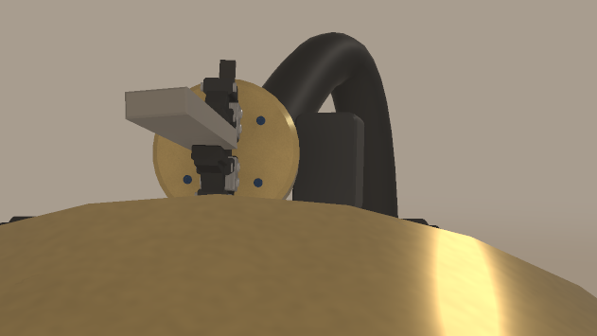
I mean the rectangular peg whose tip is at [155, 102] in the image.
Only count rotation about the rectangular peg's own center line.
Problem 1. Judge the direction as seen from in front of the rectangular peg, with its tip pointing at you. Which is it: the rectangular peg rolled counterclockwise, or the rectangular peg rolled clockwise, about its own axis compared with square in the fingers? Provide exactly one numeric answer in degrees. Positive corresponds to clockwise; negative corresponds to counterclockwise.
-5
